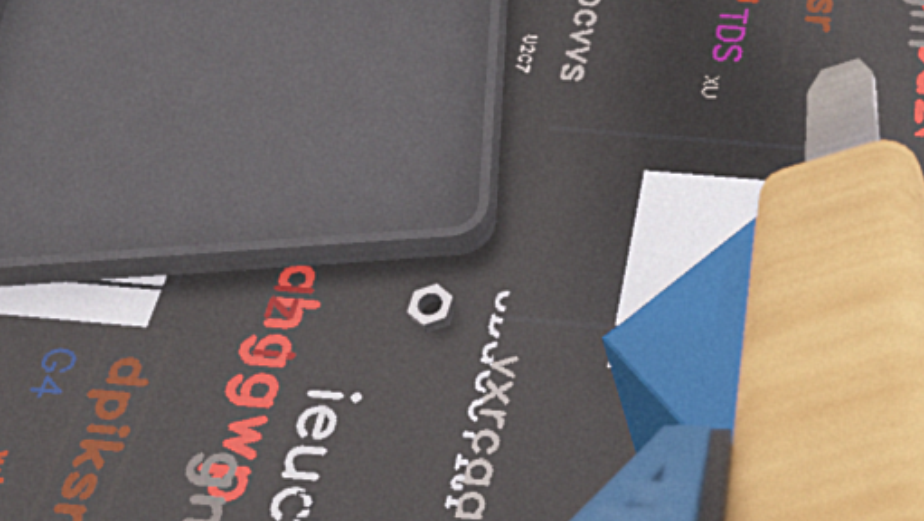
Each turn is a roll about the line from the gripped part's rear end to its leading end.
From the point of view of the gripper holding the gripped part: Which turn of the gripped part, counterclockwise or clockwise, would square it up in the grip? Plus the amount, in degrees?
20 degrees clockwise
